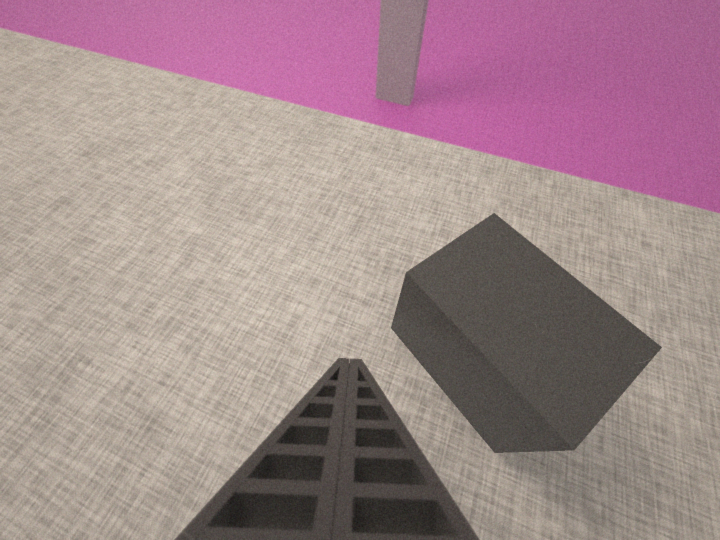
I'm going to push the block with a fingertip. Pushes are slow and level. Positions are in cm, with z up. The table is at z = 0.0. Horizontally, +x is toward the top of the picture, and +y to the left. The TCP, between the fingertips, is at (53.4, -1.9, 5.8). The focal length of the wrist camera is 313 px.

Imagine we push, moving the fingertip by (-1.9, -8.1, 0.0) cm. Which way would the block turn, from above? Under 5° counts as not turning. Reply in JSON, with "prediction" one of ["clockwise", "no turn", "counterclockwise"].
{"prediction": "counterclockwise"}
